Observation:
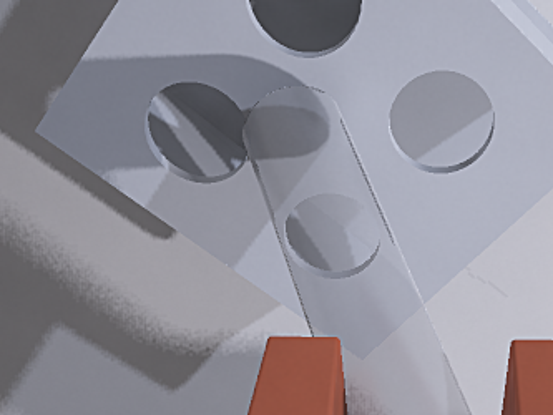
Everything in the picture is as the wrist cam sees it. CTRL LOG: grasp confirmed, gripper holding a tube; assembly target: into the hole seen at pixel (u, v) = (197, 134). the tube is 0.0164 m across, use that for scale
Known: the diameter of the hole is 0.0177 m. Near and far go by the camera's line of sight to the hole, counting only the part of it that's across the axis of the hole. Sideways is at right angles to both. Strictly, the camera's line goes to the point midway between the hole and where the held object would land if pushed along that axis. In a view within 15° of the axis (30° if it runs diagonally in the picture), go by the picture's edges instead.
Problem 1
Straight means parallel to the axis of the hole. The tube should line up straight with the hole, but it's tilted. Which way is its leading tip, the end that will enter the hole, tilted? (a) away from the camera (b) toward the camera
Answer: b
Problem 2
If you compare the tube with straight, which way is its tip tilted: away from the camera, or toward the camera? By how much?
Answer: Toward the camera, 10 degrees
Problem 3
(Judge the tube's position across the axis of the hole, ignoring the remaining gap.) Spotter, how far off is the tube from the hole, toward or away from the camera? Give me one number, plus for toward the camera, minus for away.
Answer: +10.3 mm
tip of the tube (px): (290, 123)
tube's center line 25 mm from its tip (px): (335, 237)
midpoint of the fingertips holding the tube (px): (424, 399)
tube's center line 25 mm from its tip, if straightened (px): (271, 194)
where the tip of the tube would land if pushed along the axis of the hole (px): (293, 115)
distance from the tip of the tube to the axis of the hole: 16.7 mm
